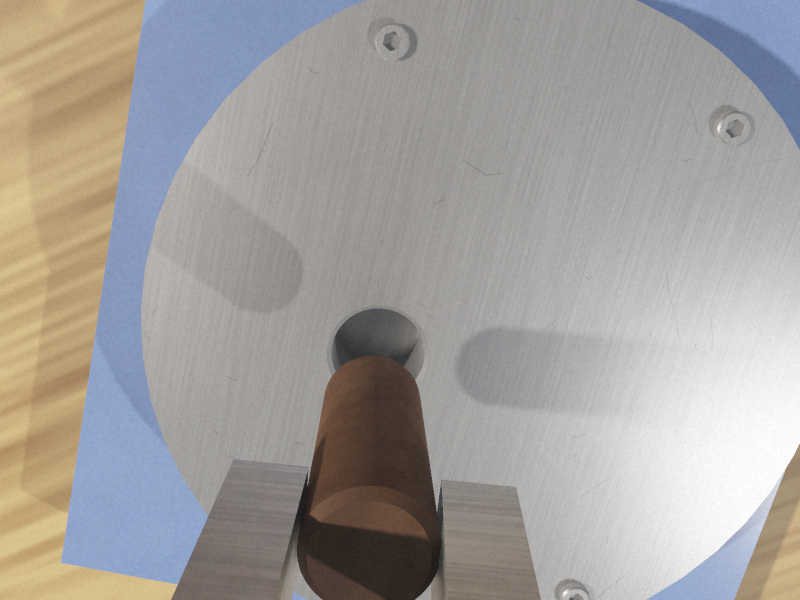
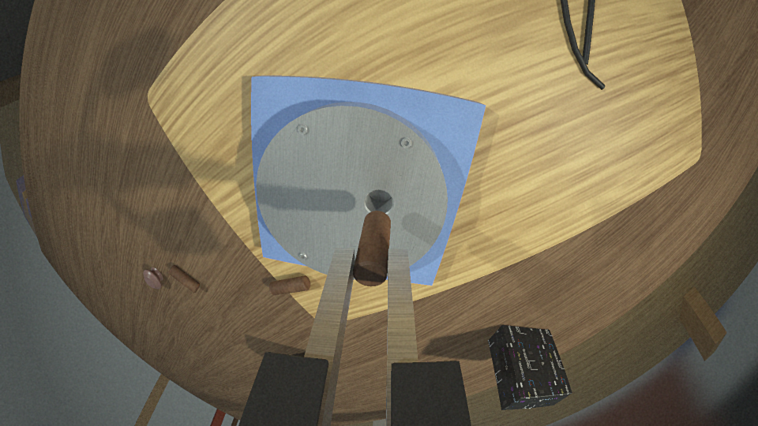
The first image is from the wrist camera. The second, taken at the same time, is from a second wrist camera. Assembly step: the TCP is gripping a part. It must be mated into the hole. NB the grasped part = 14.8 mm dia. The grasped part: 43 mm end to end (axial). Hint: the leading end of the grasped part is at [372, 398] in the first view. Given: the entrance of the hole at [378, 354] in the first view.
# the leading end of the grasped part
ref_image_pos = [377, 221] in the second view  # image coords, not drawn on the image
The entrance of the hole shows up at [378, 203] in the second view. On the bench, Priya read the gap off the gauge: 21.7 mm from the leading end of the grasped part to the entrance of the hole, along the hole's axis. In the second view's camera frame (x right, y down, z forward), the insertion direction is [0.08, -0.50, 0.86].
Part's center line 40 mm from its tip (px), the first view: [369, 538]
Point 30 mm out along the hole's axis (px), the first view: [379, 420]
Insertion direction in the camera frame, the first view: [-0.03, -0.25, 0.97]
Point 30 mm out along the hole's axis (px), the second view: [374, 229]
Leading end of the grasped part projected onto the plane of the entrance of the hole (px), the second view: [380, 203]
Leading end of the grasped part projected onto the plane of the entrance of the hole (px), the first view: [372, 354]
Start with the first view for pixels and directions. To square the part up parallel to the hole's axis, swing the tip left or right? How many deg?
Left, 0.2°
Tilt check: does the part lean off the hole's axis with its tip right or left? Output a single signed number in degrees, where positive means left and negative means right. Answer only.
-0.2
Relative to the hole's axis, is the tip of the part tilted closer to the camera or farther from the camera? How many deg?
Farther, 0.4°
